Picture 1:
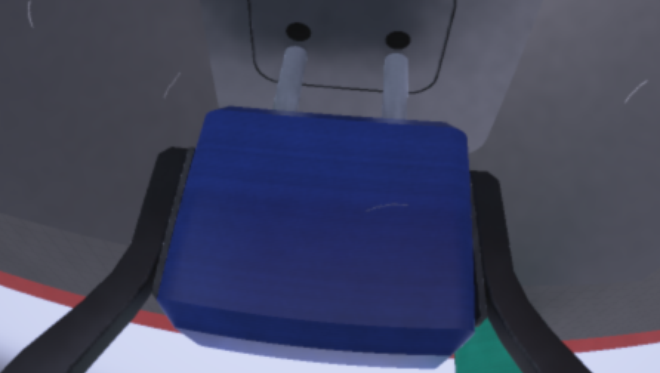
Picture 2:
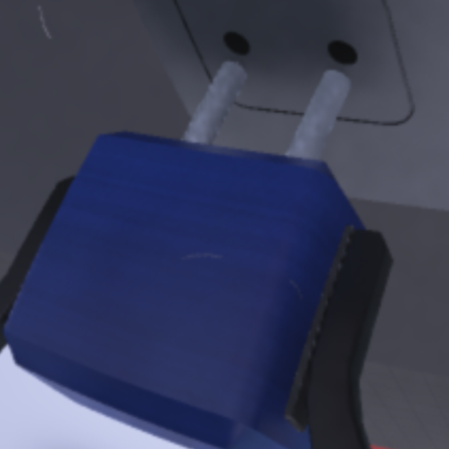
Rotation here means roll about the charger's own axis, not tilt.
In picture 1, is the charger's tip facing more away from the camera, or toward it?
Away

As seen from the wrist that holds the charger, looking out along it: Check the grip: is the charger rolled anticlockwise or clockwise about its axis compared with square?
Anticlockwise

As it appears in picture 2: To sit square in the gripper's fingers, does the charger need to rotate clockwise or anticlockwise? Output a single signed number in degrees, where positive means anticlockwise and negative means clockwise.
-4
